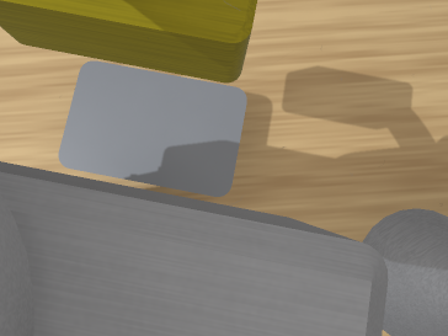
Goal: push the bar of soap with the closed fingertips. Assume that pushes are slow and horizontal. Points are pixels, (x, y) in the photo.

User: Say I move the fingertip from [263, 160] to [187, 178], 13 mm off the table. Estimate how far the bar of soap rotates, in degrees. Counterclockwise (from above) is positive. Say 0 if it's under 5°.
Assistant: -16
